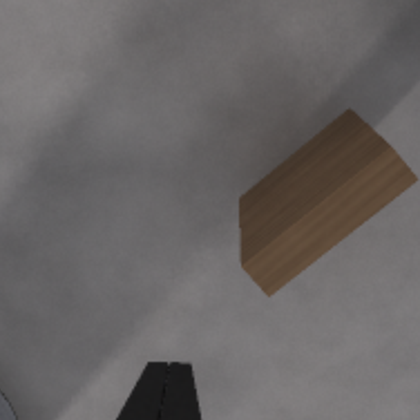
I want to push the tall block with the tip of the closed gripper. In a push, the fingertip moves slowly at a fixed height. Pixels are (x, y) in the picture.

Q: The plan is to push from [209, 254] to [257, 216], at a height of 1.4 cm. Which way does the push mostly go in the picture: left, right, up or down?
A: right

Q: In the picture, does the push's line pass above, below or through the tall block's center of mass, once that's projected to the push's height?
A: Through it

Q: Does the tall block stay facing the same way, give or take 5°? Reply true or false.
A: true
